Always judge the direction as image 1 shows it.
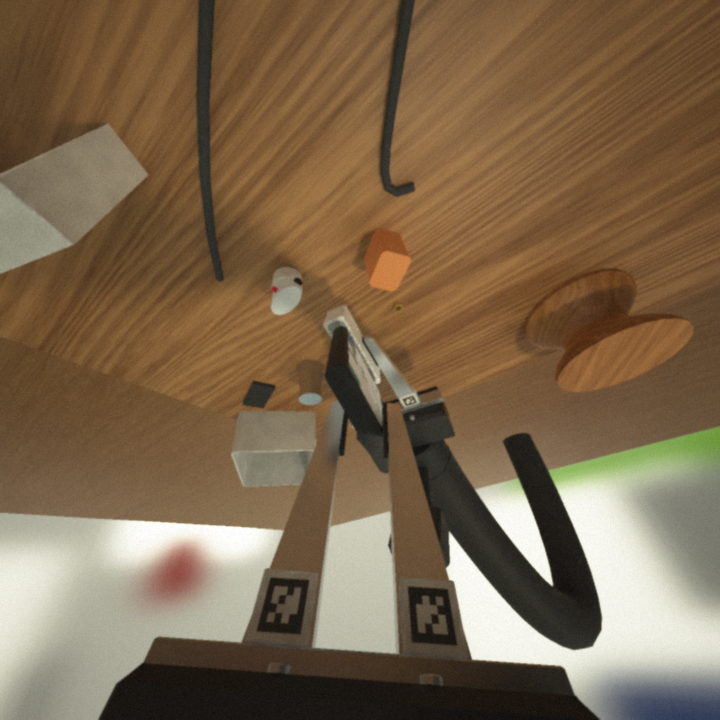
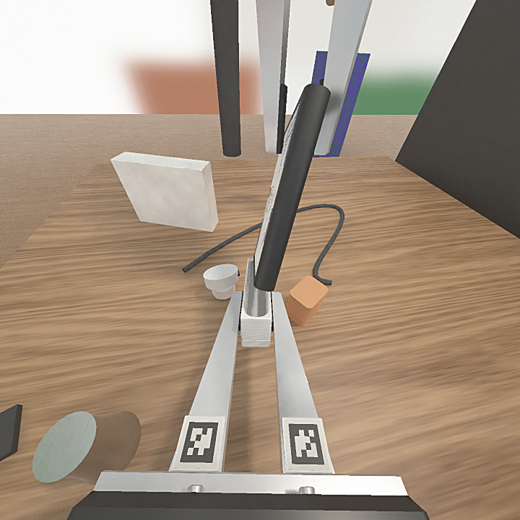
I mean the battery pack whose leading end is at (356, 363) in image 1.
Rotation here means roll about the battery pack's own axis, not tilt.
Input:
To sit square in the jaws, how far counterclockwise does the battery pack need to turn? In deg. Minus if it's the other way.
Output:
-29

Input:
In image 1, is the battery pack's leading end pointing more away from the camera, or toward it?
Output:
Away

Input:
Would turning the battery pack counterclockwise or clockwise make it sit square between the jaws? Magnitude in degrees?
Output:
Clockwise, 29 degrees
